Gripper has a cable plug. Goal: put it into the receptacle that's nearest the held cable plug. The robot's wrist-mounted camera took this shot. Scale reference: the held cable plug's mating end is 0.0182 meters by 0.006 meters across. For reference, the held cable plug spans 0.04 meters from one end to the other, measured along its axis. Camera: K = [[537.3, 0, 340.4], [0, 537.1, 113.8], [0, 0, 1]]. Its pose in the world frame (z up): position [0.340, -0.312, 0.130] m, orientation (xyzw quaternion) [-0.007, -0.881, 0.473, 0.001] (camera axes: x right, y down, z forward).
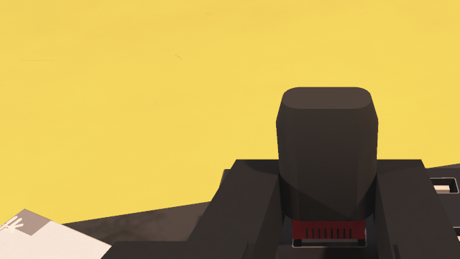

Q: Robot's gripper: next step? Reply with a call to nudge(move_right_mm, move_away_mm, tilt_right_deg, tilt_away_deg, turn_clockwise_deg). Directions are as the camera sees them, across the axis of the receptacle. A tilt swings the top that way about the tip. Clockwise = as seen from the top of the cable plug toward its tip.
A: nudge(0.1, 0.0, 0, 0, 0)
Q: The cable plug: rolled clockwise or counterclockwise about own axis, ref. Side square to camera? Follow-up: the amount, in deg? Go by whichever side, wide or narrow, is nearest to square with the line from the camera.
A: 1.7° clockwise
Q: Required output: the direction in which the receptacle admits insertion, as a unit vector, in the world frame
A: [0.00, 0.00, -1.00]
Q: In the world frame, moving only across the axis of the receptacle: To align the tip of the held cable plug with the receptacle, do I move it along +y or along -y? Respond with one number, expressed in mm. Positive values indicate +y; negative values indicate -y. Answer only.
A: 0.0
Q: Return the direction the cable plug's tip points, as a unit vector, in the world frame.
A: [0.01, 0.00, -1.00]
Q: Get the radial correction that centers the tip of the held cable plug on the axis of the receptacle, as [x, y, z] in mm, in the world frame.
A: [-0.1, 0.0, 0.0]
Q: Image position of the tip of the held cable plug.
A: [329, 231]
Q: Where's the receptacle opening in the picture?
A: [329, 237]
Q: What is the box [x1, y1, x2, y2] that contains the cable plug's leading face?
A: [292, 222, 364, 239]
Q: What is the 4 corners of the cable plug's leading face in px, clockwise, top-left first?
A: [294, 222], [363, 222], [364, 239], [292, 239]
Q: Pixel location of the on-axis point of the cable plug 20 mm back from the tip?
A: [328, 170]
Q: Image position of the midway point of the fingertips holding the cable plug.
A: [329, 186]
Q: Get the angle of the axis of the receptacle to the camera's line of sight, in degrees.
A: 43.5
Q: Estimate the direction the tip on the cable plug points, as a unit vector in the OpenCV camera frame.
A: [0.00, 0.84, 0.55]
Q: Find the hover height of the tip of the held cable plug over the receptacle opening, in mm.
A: 2.3
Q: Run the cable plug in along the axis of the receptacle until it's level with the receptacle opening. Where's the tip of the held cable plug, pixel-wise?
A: [329, 237]
